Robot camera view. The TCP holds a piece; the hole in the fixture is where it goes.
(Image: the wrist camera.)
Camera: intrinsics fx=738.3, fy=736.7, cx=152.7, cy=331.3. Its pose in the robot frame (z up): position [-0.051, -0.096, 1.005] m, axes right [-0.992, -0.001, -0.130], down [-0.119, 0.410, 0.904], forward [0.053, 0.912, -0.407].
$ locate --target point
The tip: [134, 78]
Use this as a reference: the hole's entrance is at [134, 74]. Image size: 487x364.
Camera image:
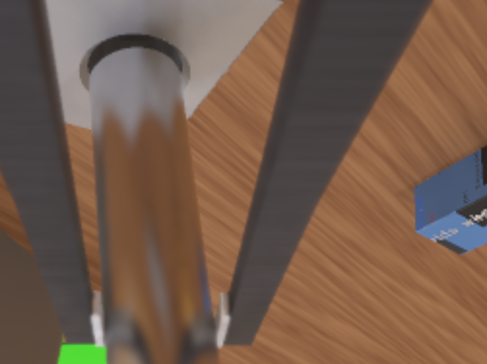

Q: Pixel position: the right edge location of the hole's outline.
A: [182, 75]

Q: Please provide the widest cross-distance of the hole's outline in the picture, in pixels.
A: 95 px

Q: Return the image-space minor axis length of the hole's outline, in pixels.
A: 65 px

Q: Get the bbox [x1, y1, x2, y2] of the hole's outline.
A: [87, 40, 182, 104]

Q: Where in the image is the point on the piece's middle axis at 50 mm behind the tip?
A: [152, 263]

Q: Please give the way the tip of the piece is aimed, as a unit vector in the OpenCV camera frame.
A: [-0.09, -0.90, 0.44]

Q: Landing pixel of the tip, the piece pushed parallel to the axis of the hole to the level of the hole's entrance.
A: [134, 70]

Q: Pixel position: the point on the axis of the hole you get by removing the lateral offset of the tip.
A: [134, 82]

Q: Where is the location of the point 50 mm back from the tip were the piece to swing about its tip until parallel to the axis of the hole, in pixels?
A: [131, 274]

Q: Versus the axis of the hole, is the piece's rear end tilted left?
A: No

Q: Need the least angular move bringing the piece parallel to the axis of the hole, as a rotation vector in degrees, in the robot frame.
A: [-5, 5, -1]

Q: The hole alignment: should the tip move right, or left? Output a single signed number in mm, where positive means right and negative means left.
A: 0.1

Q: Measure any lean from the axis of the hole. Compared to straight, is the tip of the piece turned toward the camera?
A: No

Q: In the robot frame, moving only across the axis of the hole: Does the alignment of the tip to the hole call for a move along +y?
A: Yes

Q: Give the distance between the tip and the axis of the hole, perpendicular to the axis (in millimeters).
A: 1.3 mm
